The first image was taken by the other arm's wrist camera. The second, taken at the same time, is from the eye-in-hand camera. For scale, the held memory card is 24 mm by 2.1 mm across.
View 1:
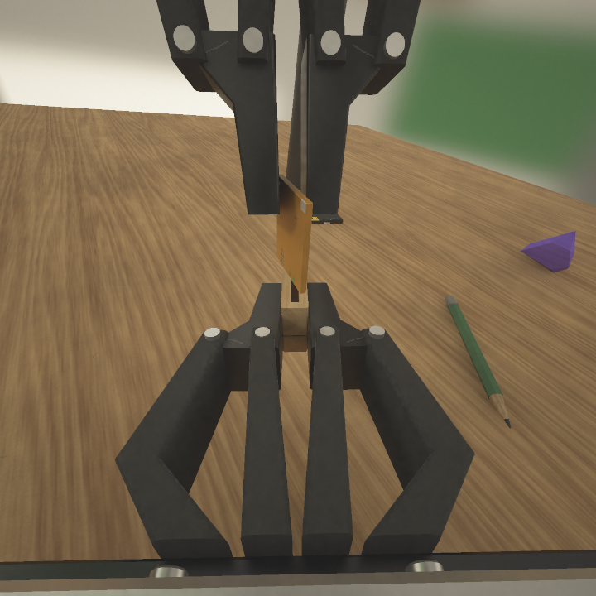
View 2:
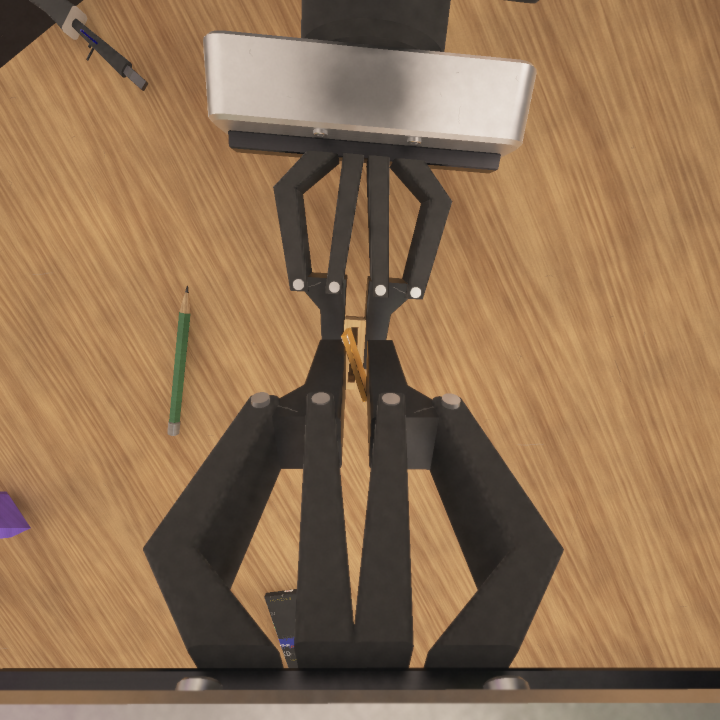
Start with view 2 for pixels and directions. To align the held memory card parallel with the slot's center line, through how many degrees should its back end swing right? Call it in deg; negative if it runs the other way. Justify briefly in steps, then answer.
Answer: Leading end at [356, 354]
30 mm back along its center line: [355, 368]
If it were straight, that would be at [358, 370]
The difference has a component of 3.6 px left
At about 2.89 px/mm, that's 3.6 / 2.89 = 1.2 mm
Its back end leans asin(1.2 / 30) = 2° that way, so its leading end points right
So: 2

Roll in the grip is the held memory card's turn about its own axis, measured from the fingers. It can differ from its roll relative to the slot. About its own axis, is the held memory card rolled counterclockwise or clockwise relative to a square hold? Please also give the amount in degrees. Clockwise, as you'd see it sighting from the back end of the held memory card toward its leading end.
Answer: Counterclockwise, 18°

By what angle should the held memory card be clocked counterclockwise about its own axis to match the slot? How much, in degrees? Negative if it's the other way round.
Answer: -22

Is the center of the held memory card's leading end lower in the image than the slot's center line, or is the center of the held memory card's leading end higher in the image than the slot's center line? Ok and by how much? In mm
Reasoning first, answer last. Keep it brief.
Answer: Leading end at [356, 354], slot at [353, 355]
Gap along the axis ≈ 4.0 mm
Pushed straight in, it lands at [356, 352]
Its miss has a component of 2.6 px toward the top of the picture
Scale that way ≈ 2.22 px/mm
Offset = 2.6 / 2.22 = 1.2 mm
So: Higher, 1.2 mm
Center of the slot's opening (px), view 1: [294, 280]
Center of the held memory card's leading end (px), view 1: [290, 274]
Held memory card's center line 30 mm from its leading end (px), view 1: [292, 193]
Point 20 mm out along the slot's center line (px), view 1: [293, 233]
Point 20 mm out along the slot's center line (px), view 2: [353, 365]
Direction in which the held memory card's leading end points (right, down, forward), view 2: [0.01, -0.17, 0.98]
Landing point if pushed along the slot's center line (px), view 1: [290, 282]

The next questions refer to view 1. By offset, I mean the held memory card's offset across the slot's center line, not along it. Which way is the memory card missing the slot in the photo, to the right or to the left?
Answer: It's missing it to the left.
